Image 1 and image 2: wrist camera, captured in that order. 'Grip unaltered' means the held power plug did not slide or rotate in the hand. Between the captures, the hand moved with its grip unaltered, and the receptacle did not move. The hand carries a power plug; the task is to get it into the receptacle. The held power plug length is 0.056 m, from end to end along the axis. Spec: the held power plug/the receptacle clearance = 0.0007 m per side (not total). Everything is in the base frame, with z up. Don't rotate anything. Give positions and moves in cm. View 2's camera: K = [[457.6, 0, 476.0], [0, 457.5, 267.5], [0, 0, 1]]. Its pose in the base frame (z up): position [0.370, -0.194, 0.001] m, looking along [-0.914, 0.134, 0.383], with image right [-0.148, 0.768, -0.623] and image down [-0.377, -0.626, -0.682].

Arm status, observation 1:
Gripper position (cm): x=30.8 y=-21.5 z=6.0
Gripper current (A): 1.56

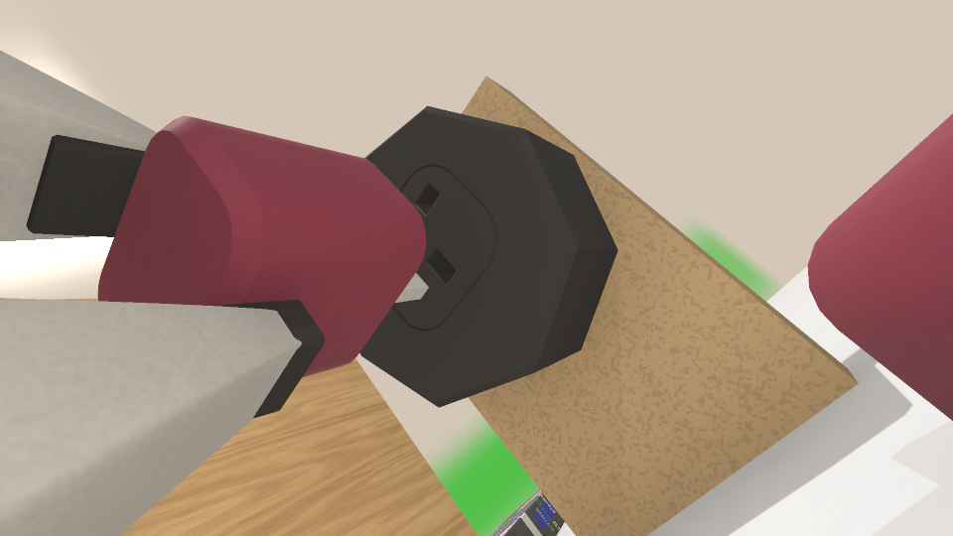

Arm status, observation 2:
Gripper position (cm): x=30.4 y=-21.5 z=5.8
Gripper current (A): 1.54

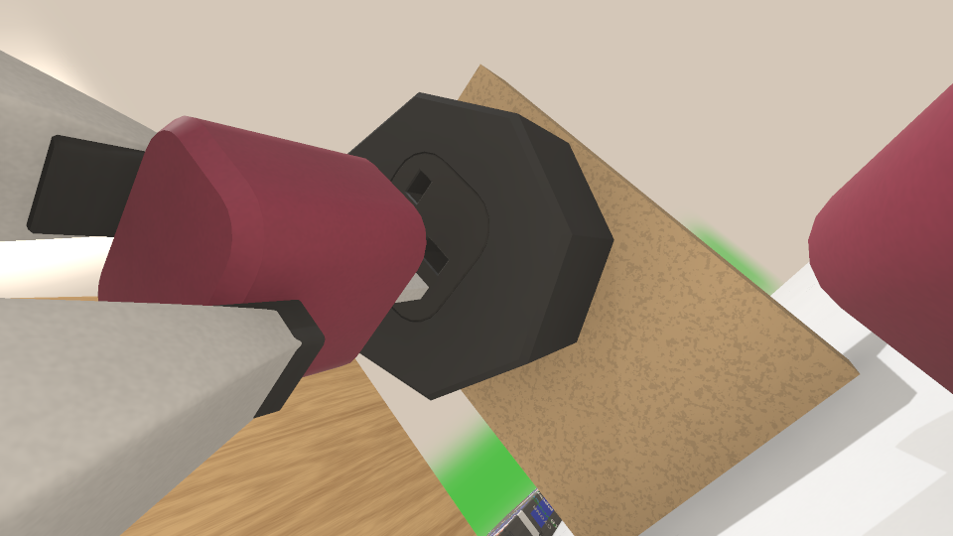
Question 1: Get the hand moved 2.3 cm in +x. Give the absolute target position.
x=32.7 y=-21.5 z=5.8
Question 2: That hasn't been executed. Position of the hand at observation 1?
x=30.8 y=-21.5 z=6.0
